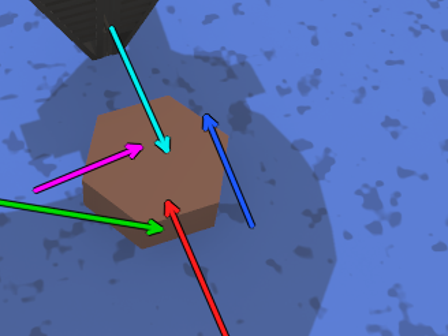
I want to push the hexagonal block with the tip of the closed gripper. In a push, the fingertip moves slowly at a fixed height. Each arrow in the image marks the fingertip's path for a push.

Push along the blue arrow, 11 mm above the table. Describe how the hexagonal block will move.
It slides, and turns counterclockwise by about 25° (seen from above).
